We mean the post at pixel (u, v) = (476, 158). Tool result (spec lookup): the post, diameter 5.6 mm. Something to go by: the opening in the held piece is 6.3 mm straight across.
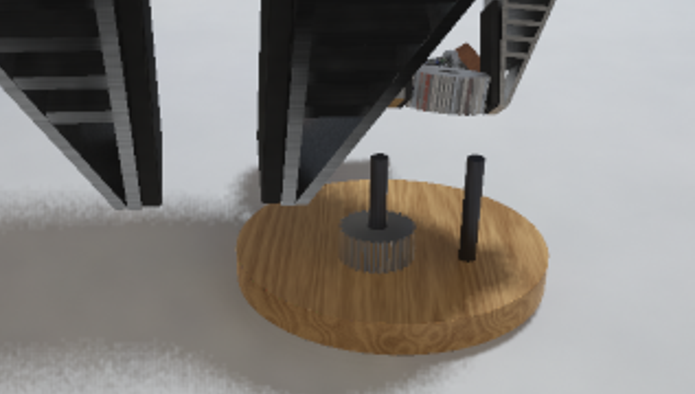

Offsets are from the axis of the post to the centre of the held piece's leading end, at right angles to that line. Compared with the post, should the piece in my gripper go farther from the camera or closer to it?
It should go closer to the camera.

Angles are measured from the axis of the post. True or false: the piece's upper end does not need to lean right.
true

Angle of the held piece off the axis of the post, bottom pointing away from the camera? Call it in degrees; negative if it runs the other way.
-11

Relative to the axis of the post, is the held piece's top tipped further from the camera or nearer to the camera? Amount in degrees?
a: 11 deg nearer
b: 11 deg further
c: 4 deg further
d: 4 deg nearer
b

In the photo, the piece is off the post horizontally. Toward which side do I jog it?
The right side

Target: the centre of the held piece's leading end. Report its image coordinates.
[442, 107]

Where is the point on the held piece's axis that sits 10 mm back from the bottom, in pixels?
[447, 74]

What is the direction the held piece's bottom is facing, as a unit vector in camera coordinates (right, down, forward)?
[-0.08, 0.94, 0.34]

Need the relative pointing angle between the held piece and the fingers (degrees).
26 deg

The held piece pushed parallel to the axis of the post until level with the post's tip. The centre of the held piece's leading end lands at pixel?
[439, 150]
